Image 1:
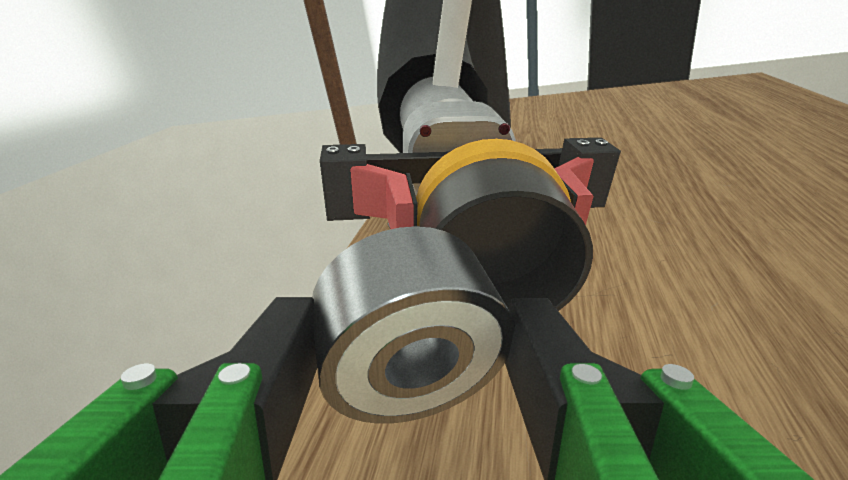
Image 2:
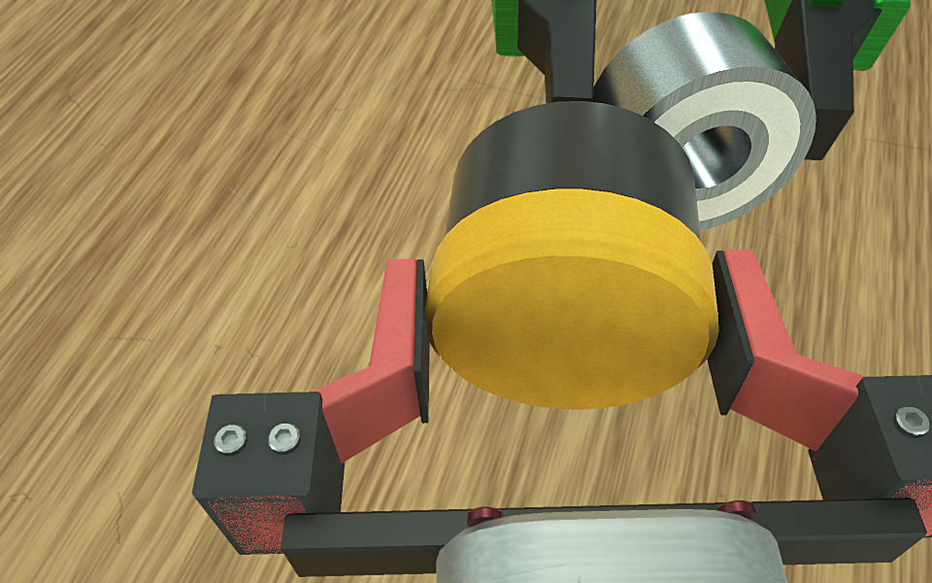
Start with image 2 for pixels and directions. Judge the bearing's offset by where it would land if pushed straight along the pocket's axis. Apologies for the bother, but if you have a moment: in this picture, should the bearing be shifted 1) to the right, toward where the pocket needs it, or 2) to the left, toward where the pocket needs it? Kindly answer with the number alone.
2
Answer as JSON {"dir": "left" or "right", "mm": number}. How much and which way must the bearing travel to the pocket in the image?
{"dir": "left", "mm": 29.9}
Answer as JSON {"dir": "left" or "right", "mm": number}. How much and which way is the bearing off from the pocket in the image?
{"dir": "right", "mm": 29.9}
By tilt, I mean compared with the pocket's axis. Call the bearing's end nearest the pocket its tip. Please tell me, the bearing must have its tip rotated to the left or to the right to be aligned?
To the left.
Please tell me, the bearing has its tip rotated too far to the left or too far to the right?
Too far to the right.
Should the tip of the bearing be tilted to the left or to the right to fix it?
The tip should be tilted to the left.
